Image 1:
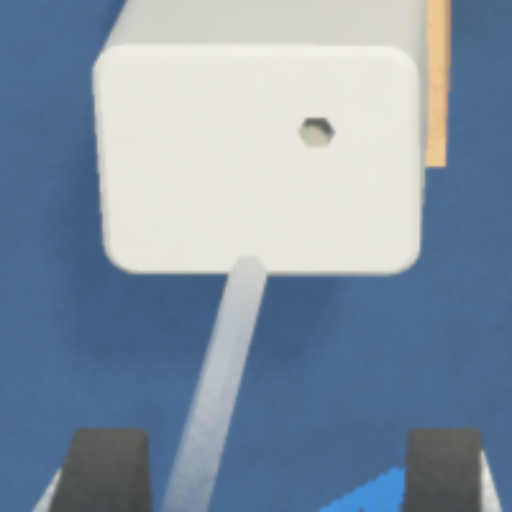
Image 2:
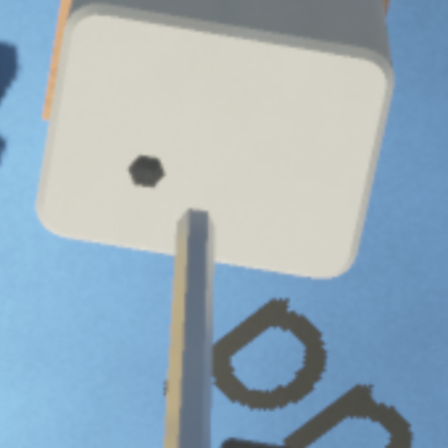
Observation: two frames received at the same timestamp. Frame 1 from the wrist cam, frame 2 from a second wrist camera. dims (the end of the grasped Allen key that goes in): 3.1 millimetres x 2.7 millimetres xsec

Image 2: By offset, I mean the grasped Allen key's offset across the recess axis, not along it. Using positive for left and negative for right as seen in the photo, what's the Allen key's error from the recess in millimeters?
-4.6 mm

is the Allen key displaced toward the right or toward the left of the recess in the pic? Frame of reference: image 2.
toward the right

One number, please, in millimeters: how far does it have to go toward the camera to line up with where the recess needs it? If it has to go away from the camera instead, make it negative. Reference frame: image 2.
-4.3 mm

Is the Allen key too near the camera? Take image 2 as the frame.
Yes

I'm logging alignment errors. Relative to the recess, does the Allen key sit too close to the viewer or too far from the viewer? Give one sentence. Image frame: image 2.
It sits too close to the viewer.
